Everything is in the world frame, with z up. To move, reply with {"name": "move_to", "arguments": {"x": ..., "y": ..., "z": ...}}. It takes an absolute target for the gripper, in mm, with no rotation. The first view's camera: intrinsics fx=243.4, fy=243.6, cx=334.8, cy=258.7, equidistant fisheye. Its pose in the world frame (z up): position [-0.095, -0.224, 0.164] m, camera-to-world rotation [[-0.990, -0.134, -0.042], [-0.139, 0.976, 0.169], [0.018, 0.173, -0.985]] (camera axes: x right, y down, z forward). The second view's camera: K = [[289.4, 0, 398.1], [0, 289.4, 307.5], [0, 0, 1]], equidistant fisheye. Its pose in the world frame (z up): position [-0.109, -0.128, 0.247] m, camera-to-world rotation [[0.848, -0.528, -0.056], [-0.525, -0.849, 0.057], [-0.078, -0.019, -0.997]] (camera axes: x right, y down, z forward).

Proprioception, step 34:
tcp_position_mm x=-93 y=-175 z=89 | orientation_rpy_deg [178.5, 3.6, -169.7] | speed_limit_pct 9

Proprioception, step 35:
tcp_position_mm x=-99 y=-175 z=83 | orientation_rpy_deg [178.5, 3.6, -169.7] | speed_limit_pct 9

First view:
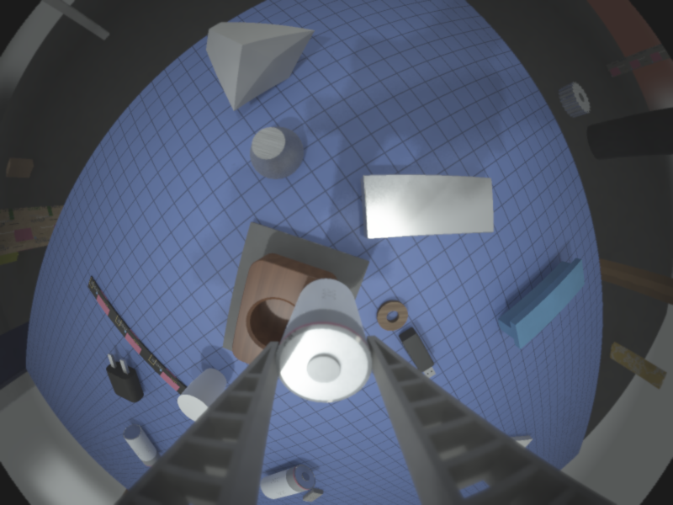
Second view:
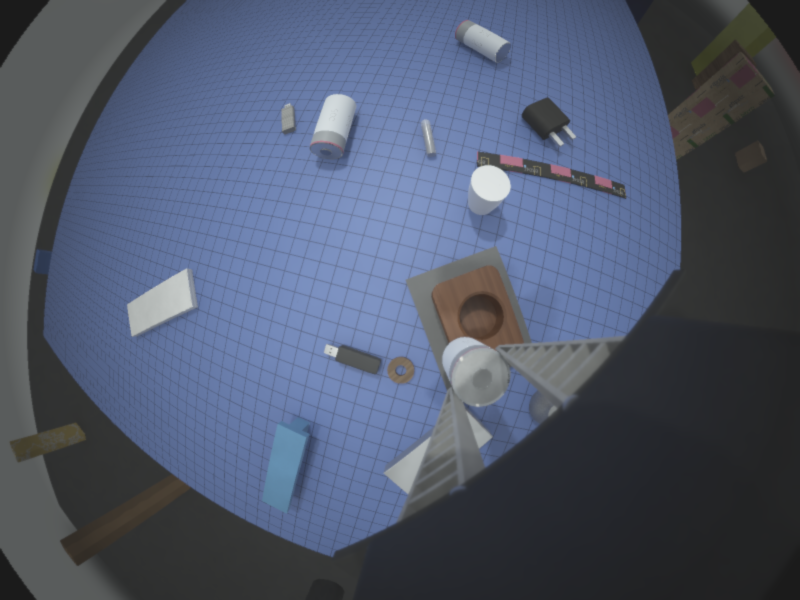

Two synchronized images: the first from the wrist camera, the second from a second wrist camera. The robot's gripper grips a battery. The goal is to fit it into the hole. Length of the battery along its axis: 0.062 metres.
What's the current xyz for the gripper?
x=-99 y=-175 z=83
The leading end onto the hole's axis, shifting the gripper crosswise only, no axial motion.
{"name": "move_to", "arguments": {"x": -70, "y": -156, "z": 83}}
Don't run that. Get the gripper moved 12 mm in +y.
{"name": "move_to", "arguments": {"x": -99, "y": -163, "z": 83}}
